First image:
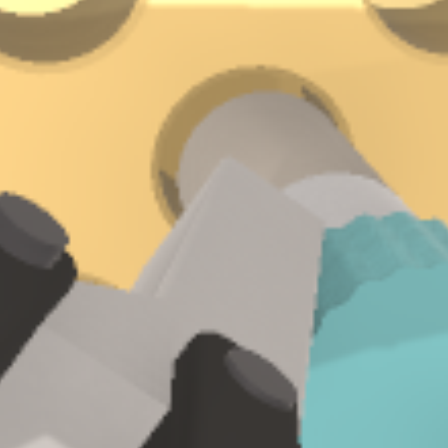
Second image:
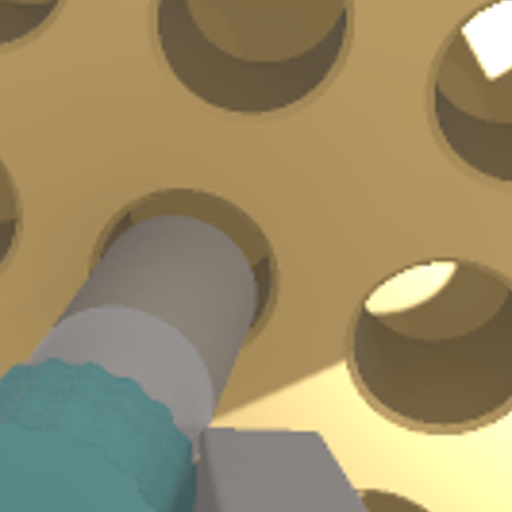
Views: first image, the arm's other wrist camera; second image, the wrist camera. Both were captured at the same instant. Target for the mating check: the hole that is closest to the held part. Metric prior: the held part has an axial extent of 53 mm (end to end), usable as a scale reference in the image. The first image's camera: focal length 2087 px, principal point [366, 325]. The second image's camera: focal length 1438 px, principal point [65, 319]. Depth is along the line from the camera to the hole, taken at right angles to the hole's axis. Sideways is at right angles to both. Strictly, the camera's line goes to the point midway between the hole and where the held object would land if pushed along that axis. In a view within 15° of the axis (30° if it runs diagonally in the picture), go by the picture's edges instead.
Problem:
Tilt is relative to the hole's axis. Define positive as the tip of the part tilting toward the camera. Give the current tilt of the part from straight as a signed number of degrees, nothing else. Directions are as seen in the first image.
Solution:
4
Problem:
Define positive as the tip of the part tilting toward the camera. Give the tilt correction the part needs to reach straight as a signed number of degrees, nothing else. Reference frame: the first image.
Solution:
-4
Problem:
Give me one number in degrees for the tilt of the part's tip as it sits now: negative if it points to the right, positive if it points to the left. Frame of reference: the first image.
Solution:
+2°
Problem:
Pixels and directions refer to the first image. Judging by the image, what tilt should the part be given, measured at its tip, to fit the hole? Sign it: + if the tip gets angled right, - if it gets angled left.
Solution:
2°
